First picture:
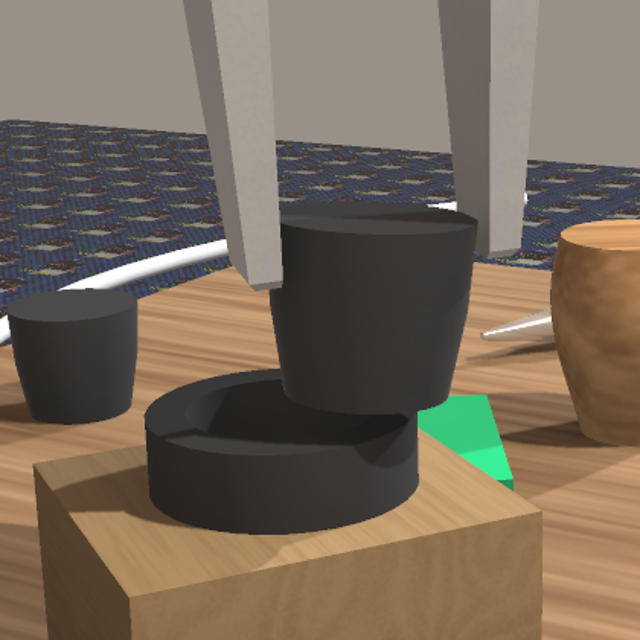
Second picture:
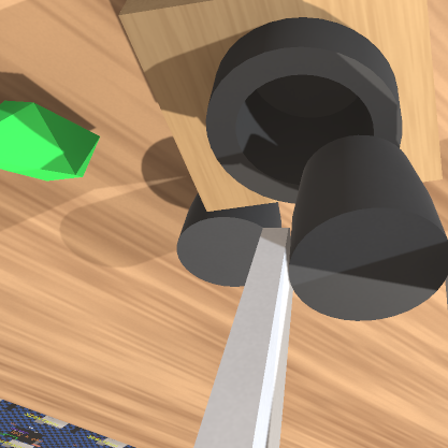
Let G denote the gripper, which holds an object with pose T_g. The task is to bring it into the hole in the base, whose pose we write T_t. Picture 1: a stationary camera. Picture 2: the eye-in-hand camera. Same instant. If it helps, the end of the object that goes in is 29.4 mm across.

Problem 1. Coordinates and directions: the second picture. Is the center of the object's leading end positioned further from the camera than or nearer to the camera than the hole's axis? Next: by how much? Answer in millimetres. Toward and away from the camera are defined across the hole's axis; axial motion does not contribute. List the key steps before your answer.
The second picture: leading end at x=357, y=180, hole at x=305, y=133
The first picture: leading end at x=366, y=392, hole at x=281, y=408
Let g be the gap along the axis, d the offset away from the second picture's camera, and s the offset to the right in the second picture
s ≈ 11.3 mm
In the second picture it looks 9.6 mm out along the axis: 0.6 g + 0.79 d - 0.05 s = 9.6
In the first picture it looks 1.8 mm out along the axis: 0.95 g - 0.31 d + 0.05 s = 1.8
Solving: g = 4.4 mm, d = 9.5 mm
Final answer: 9.5 mm further
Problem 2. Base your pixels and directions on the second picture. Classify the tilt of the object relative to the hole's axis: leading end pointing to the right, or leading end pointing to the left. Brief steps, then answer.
Leading end at x=357, y=180
20 mm back along its center line: x=367, y=244
If it were straight, that would be at x=360, y=247
The difference has a component of 7.0 px to the right
At about 5.04 px/mm, that's 7.0 / 5.04 = 1.4 mm
Its tail end leans asin(1.4 / 20) = 4° that way, so its leading end points to the left
Final answer: Left
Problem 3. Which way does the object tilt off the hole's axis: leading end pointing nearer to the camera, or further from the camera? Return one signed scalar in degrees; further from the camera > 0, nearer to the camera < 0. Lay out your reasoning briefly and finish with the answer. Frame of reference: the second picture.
Leading end at x=357, y=180
20 mm back along its center line: x=367, y=244
If it were straight, that would be at x=360, y=247
The difference has a component of 2.6 px nearer to the camera
At about 3.44 px/mm, that's 2.6 / 3.44 = 0.8 mm
Its tail end leans asin(0.8 / 20) = 2° that way, so its leading end points further from the camera
Final answer: 2
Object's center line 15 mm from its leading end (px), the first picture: x=369, y=294
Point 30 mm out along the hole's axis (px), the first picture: x=273, y=218
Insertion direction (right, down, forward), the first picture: [0.02, 0.96, 0.27]
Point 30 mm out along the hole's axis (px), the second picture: x=300, y=234
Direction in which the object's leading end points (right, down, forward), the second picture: [-0.11, -0.64, 0.76]
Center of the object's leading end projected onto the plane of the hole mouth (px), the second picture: x=356, y=167
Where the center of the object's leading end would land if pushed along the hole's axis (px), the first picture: x=367, y=419
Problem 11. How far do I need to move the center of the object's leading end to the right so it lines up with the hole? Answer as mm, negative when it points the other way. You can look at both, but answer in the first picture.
-13.0
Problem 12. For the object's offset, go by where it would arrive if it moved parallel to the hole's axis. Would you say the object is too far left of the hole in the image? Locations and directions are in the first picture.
No
